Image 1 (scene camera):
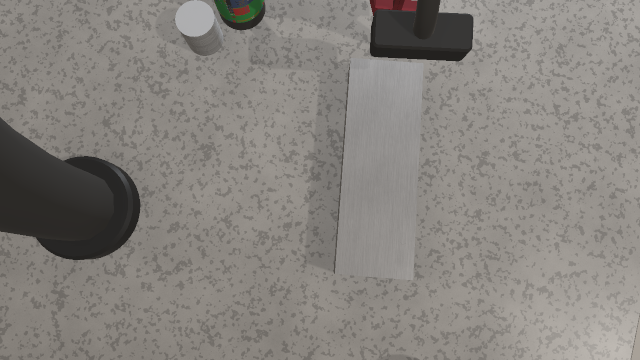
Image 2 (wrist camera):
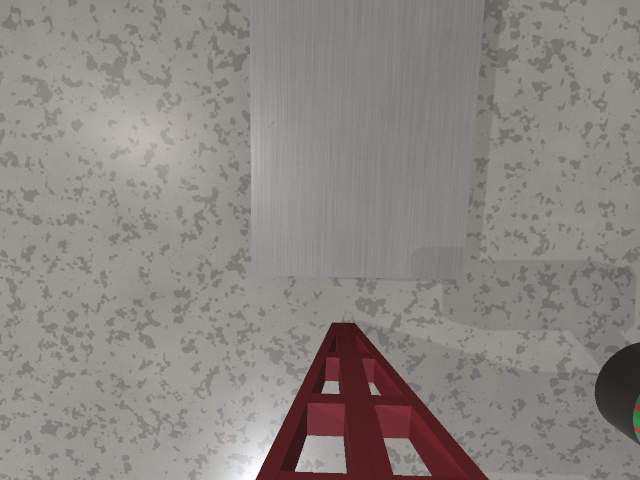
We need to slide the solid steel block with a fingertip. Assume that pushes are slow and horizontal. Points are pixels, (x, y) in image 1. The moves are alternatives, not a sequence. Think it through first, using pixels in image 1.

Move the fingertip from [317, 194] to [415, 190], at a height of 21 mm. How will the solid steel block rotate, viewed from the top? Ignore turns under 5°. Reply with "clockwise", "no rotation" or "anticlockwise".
Center of mass: [378, 168]
Looking along the push, its line passes 20 mm right of the center of mass.
Pushing on the right turns it counterclockwise.
Answer: anticlockwise

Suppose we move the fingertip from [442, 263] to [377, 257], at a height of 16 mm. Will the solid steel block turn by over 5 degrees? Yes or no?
Center of mass: [378, 168]
Looking along the push, its line passes 77 mm left of the center of mass.
Pushing on the left turns it clockwise.
Answer: Yes

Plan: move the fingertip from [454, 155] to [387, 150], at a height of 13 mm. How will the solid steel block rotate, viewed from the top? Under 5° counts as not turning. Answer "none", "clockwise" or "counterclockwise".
Center of mass: [378, 168]
Looking along the push, its line passes 18 mm right of the center of mass.
Pushing on the right turns it counterclockwise.
Answer: counterclockwise

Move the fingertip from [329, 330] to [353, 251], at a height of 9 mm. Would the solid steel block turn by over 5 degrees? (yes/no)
Center of mass: [378, 168]
Looking along the push, its line passes 1 mm right of the center of mass.
That leaves almost no lever to turn it.
Answer: no

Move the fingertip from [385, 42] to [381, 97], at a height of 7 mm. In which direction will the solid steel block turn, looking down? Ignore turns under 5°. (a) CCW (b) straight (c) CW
Center of mass: [378, 168]
The line of the push goes through the center of mass.
That leaves almost no lever to turn it.
Answer: b

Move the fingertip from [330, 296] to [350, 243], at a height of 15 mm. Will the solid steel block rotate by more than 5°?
Center of mass: [378, 168]
Looking along the push, its line passes 1 mm right of the center of mass.
That leaves almost no lever to turn it.
Answer: No

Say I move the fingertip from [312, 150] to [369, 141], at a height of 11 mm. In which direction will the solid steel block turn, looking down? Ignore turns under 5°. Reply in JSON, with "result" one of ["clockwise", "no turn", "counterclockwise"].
Center of mass: [378, 168]
Looking along the push, its line passes 26 mm left of the center of mass.
Pushing on the left turns it clockwise.
Answer: {"result": "clockwise"}

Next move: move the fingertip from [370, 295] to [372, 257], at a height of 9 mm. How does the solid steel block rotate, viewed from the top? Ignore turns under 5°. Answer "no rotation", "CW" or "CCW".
Center of mass: [378, 168]
Looking along the push, its line passes 1 mm right of the center of mass.
That leaves almost no lever to turn it.
Answer: no rotation
